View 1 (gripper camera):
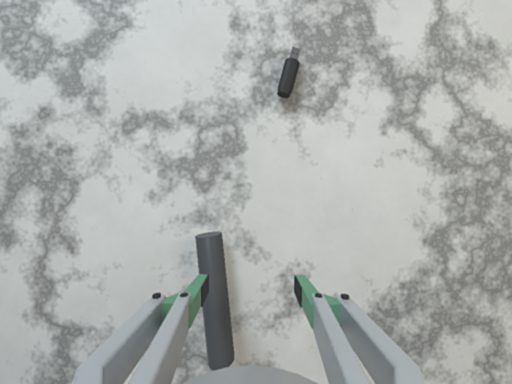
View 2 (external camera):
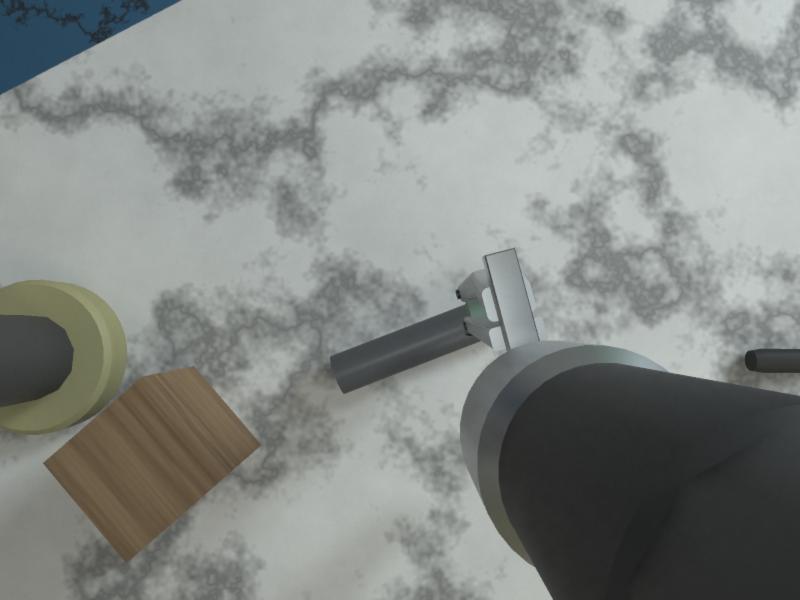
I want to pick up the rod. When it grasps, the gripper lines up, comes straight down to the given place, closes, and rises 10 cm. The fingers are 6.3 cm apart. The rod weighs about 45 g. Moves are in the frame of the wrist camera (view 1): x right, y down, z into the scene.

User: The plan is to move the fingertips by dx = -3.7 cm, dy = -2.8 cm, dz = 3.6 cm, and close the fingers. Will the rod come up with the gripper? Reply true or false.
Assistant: true
